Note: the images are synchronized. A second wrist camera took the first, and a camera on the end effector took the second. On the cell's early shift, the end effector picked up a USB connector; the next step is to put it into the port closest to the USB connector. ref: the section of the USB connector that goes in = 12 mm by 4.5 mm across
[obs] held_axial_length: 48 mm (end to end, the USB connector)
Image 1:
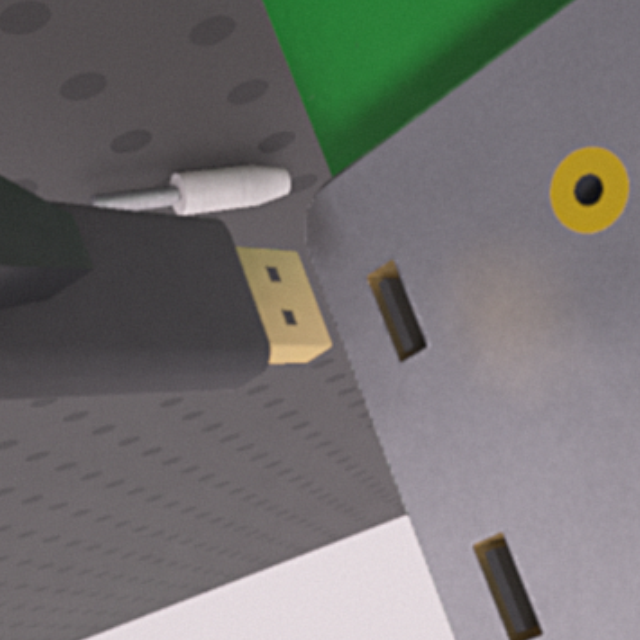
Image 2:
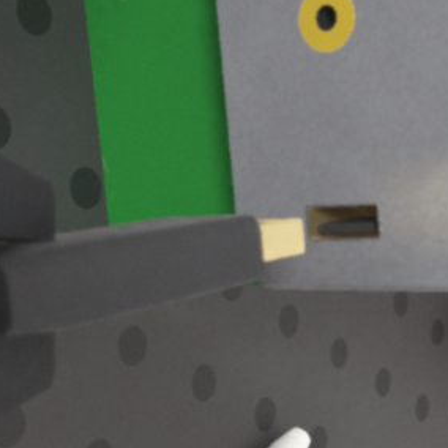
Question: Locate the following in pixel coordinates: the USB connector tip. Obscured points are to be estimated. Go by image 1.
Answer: (302, 306)

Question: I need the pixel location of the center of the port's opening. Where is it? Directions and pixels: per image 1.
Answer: (396, 310)

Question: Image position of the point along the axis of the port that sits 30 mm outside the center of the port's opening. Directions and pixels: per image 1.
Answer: (226, 304)

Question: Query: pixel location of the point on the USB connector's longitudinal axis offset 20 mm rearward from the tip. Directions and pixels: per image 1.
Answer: (170, 302)

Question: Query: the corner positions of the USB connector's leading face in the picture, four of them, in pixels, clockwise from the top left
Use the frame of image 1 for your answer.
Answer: (271, 269), (298, 250), (333, 345), (306, 363)

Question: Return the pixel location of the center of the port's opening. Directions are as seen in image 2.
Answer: (342, 222)

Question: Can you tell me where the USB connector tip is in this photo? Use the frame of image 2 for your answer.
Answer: (267, 236)

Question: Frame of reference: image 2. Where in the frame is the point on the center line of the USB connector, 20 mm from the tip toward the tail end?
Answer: (164, 257)

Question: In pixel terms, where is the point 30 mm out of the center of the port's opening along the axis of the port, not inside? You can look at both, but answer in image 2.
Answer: (208, 248)

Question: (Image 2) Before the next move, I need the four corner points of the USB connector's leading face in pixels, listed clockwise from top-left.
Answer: (231, 220), (303, 218), (306, 252), (234, 253)

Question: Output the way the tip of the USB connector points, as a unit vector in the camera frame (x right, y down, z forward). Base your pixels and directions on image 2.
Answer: [0.59, -0.16, 0.79]

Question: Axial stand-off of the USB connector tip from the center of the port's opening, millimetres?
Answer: 17.9 mm

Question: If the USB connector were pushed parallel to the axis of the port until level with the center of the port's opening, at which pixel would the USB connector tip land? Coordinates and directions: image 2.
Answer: (342, 221)

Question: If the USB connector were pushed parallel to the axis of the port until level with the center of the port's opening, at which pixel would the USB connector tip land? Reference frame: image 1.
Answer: (397, 310)

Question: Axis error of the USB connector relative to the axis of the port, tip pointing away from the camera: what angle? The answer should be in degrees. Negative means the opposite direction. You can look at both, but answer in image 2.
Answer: 0

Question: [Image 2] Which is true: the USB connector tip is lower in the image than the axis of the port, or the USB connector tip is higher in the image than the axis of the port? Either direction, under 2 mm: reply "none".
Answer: none

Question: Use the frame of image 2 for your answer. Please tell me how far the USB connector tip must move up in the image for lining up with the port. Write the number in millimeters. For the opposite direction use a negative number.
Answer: -0.1
